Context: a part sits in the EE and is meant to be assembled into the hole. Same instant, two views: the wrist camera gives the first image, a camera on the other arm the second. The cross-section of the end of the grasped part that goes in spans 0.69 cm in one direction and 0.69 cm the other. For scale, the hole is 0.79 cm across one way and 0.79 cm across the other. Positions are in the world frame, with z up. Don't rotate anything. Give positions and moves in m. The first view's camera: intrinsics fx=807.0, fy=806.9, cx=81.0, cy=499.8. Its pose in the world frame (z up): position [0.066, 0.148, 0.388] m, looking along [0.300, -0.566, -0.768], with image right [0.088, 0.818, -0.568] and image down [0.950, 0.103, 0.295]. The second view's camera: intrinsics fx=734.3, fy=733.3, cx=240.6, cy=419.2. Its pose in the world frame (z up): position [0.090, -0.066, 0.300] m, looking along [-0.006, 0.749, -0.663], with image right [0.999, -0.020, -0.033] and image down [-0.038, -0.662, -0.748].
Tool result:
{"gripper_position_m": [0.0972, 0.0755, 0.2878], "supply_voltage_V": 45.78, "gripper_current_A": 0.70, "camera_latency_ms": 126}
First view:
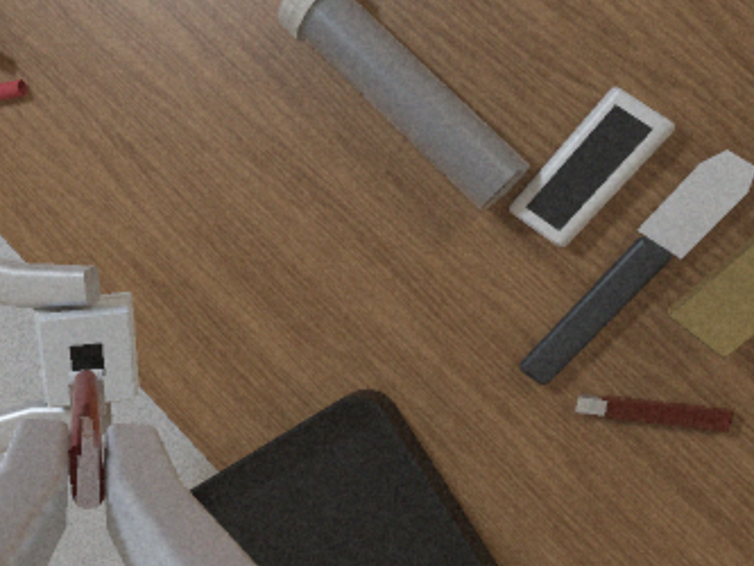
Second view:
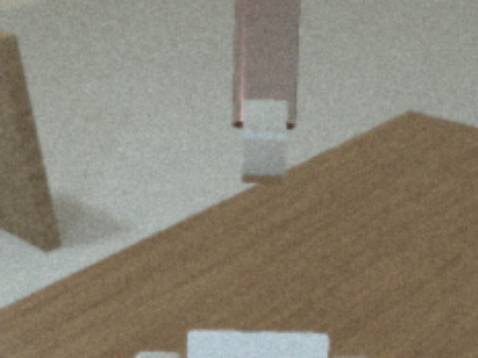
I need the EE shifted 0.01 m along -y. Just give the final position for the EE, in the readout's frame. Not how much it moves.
[0.0972, 0.0655, 0.2878]
